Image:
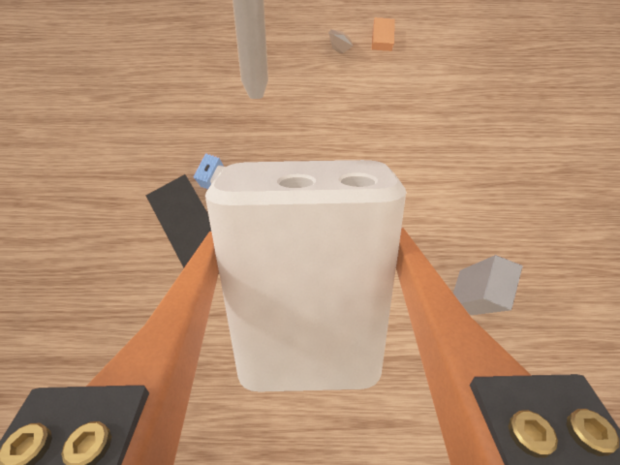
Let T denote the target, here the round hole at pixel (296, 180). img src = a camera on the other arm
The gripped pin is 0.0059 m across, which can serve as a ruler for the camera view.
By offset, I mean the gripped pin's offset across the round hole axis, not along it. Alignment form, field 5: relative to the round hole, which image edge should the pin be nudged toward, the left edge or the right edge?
Right edge

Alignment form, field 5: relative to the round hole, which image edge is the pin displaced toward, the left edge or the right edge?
Left edge

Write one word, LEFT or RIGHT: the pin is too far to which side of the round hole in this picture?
LEFT

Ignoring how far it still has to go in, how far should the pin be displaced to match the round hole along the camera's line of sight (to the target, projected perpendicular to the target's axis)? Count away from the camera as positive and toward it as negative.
-7.1 mm

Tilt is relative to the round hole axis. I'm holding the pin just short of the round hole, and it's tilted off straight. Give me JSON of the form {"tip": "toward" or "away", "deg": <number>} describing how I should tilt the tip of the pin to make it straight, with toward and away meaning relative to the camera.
{"tip": "toward", "deg": 10}

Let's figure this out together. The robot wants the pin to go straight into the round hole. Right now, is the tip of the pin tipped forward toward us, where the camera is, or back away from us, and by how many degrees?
Back away from us, 10 degrees.

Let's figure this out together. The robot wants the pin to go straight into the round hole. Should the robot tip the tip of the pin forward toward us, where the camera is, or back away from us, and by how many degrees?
Forward toward us, 10 degrees.
